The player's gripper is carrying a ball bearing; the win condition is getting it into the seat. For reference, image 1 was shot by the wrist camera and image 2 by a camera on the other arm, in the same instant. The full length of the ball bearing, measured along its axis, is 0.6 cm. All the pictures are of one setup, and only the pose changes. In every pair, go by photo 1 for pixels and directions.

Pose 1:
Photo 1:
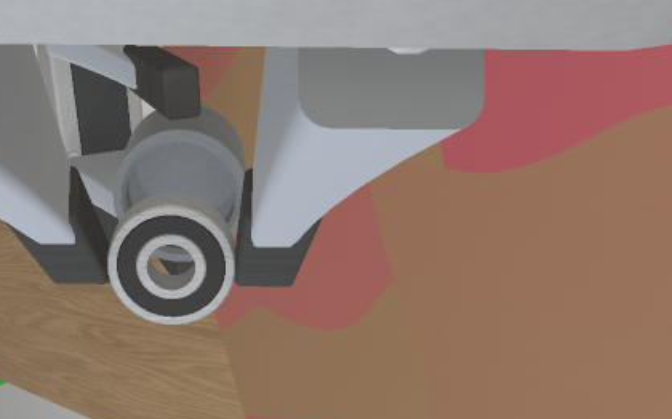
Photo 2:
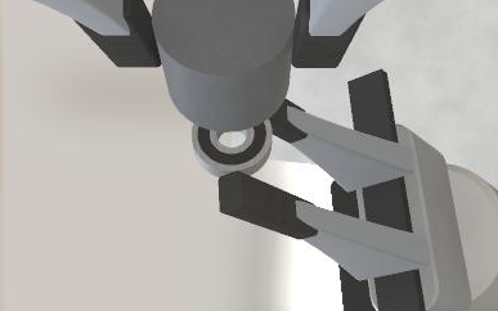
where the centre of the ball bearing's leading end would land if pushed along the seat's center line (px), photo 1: (180,199)

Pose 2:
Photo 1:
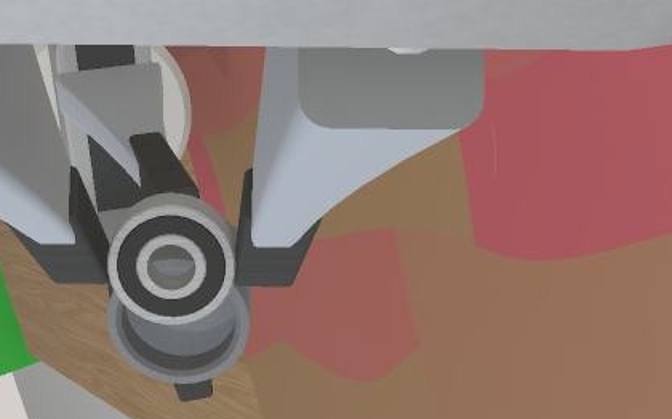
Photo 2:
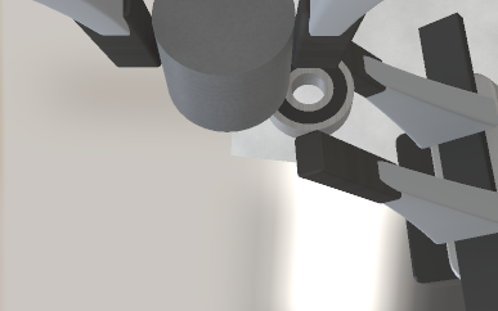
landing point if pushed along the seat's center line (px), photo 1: (177,234)

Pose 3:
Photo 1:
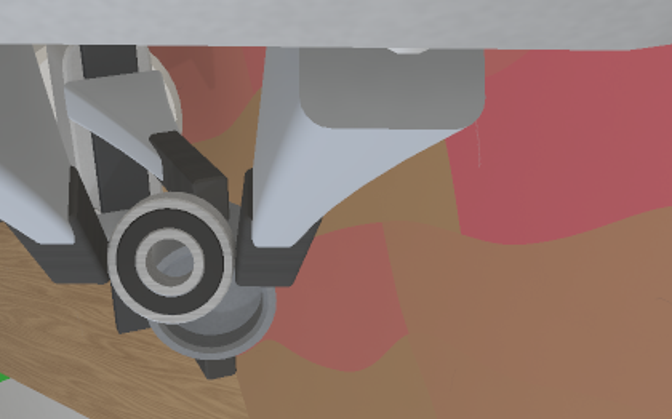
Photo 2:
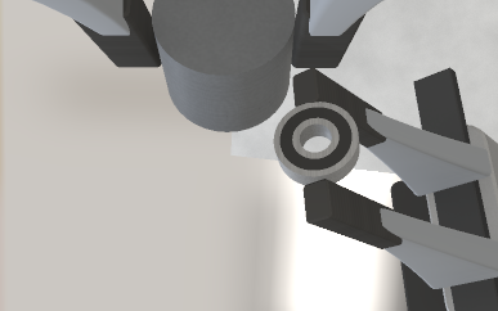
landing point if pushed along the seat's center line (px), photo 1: (179,207)

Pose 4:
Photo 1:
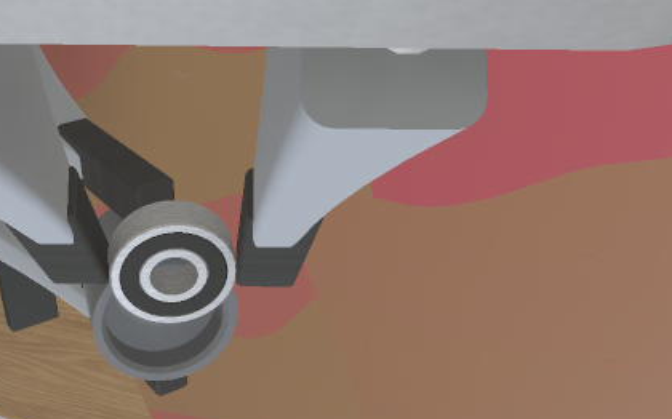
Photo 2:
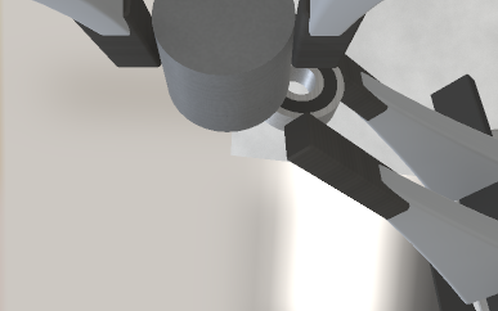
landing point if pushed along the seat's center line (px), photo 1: (166,243)

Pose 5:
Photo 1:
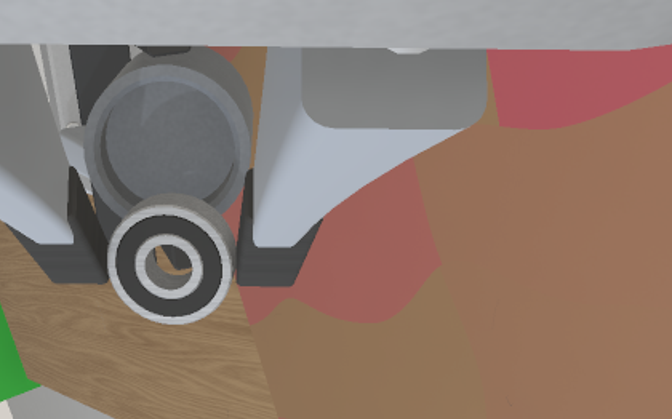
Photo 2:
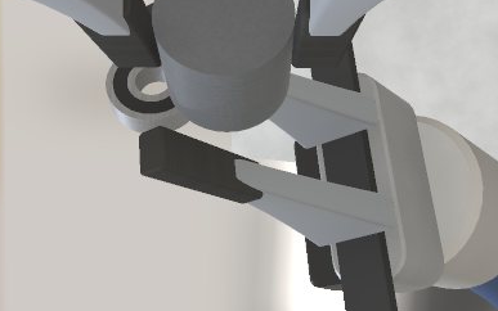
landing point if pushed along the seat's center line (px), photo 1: (176,250)

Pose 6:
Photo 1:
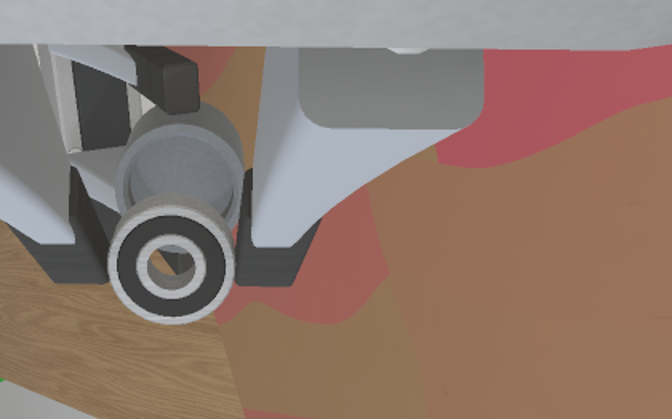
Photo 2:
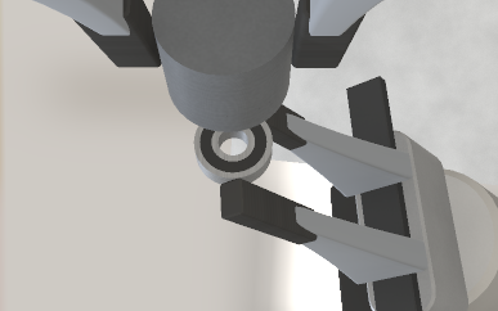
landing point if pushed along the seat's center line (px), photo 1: (180,191)
